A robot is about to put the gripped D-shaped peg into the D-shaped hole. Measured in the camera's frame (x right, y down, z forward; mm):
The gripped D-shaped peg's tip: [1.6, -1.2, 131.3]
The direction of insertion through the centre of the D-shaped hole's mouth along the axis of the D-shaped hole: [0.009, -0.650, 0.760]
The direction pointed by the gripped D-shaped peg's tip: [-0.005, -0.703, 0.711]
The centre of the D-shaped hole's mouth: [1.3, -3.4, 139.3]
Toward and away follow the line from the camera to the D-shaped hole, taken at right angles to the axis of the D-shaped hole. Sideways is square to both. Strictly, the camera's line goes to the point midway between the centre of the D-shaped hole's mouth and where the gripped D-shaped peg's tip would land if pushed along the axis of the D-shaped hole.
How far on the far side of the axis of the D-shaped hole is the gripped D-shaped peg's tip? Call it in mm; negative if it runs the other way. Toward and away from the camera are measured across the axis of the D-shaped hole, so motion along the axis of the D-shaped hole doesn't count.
-4

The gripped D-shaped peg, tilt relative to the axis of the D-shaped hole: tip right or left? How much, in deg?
1° left

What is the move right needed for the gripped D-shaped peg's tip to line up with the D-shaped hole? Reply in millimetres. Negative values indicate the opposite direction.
0

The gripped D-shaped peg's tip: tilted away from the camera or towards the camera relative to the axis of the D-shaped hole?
Towards
